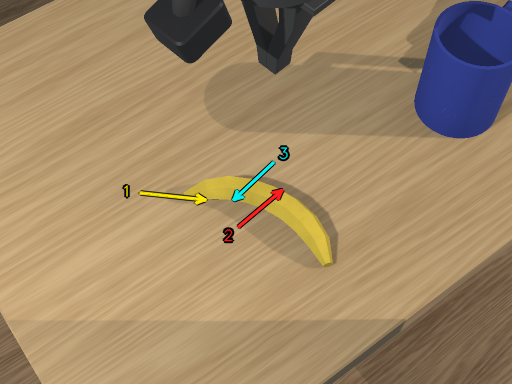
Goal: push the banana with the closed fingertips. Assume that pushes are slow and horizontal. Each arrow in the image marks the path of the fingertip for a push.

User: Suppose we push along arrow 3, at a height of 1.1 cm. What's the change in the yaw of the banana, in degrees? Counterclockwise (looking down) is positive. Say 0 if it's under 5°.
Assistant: 29
